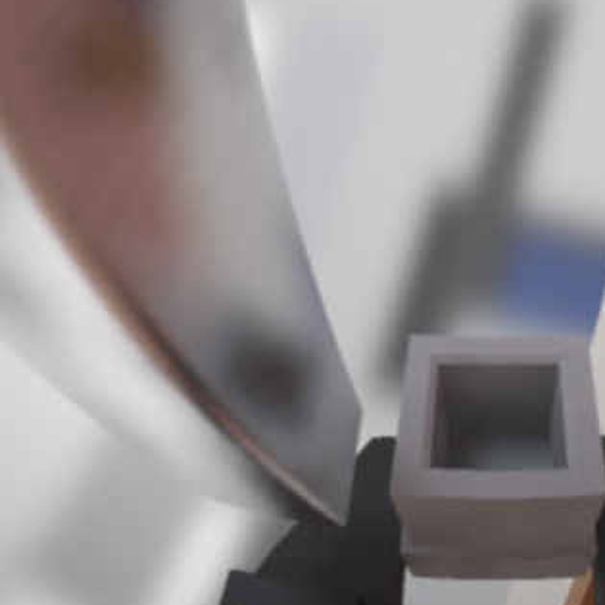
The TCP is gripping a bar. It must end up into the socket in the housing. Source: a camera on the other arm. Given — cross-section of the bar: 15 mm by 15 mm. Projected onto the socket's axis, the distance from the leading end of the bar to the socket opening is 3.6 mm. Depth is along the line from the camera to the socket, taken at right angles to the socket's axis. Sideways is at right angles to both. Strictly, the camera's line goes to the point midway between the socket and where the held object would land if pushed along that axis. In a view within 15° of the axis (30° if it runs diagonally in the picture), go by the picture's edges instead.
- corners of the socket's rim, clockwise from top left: x=438, y=359, x=559, y=359, x=568, y=465, x=428, y=465
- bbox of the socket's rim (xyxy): [428, 359, 568, 465]
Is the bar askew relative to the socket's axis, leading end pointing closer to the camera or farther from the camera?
farther
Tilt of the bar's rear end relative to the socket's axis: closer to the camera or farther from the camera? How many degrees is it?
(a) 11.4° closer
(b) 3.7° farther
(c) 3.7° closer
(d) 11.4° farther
a
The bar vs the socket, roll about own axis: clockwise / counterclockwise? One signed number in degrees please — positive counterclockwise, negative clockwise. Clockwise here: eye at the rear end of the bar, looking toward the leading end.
-1.2
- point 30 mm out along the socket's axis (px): x=498, y=229
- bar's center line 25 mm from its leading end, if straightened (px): x=207, y=309
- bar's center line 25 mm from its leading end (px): x=208, y=361
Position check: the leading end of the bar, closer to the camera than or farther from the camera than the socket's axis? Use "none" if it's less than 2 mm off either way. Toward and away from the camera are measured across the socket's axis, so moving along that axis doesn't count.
none
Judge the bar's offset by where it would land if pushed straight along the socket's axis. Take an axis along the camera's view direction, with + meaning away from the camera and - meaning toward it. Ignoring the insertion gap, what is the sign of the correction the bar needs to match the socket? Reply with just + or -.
+
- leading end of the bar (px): x=286, y=453
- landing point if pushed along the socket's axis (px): x=295, y=467
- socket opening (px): x=498, y=411
